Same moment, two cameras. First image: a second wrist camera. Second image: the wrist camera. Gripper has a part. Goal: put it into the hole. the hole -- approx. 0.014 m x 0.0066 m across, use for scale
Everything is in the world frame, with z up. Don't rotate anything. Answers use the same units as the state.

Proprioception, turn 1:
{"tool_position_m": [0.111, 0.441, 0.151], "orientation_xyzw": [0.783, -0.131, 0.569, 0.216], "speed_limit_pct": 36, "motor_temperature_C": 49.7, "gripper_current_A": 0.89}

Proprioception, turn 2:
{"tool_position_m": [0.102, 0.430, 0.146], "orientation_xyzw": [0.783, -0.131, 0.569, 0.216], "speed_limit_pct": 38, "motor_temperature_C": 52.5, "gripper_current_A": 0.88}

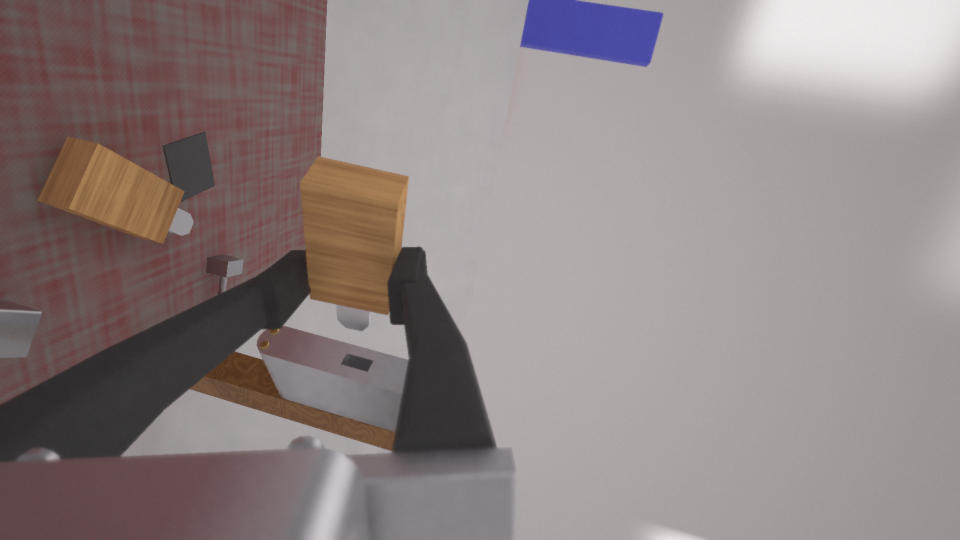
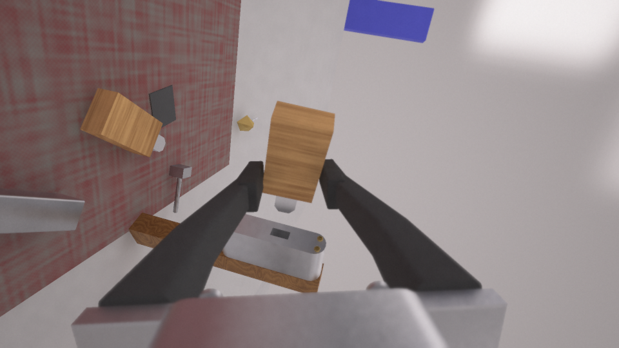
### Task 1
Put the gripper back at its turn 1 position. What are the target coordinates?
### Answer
[0.111, 0.441, 0.151]
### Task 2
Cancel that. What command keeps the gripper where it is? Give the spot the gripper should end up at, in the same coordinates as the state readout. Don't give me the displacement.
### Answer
[0.102, 0.430, 0.146]
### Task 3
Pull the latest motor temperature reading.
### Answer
52.5 C
